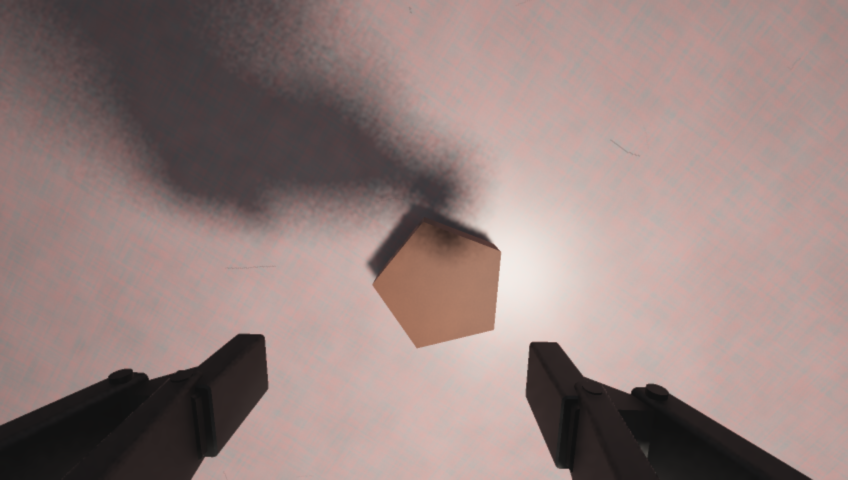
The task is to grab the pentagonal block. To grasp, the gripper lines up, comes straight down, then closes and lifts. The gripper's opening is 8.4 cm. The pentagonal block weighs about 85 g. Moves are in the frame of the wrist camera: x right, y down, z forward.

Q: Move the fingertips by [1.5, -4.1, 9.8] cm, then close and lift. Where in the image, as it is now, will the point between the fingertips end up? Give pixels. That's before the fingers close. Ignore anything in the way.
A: [433, 239]

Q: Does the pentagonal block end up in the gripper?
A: Yes
